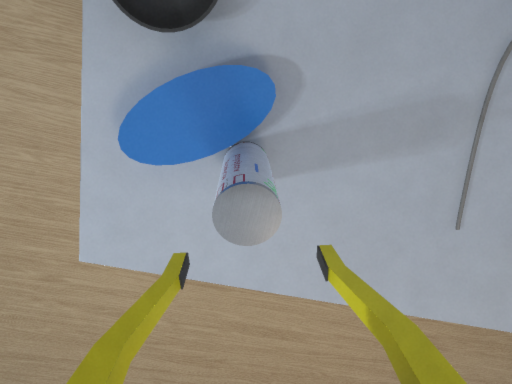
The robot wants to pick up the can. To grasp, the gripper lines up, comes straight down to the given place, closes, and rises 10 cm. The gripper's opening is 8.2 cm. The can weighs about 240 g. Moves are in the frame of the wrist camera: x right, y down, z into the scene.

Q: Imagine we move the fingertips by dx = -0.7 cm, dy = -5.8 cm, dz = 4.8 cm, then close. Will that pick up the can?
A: No
